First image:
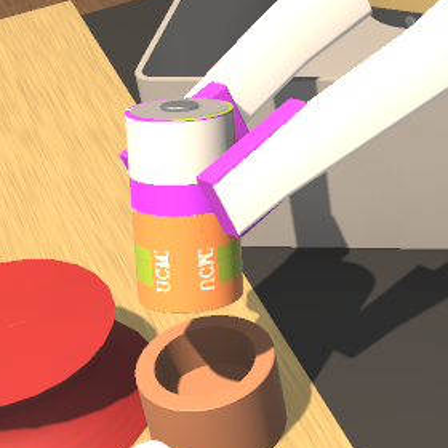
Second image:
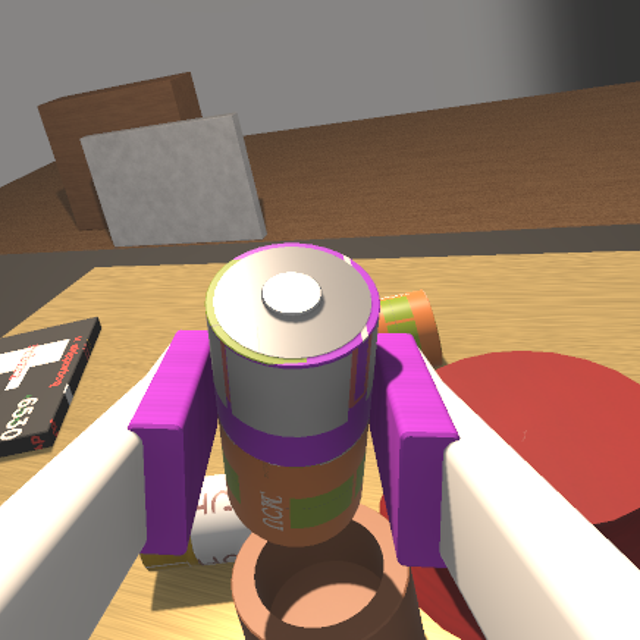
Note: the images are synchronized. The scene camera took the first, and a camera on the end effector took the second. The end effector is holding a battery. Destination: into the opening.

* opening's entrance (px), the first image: (205, 360)
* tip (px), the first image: (191, 296)
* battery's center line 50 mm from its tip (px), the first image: (181, 142)
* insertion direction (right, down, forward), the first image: [0.07, 0.82, 0.57]
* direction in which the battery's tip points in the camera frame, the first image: [0.01, 0.97, 0.25]
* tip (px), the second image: (293, 479)
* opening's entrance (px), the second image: (317, 565)
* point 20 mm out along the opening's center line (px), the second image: (301, 504)
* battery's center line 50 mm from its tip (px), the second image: (292, 337)
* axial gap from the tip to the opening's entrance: 28 mm
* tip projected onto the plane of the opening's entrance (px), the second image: (316, 566)
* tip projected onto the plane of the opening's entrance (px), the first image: (205, 360)
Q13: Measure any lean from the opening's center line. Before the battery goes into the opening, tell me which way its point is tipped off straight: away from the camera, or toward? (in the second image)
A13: Away
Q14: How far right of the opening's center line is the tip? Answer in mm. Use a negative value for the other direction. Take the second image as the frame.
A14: 0
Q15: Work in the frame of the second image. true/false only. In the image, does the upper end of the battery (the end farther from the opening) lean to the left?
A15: false
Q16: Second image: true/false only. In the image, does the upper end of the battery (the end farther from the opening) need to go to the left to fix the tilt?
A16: true
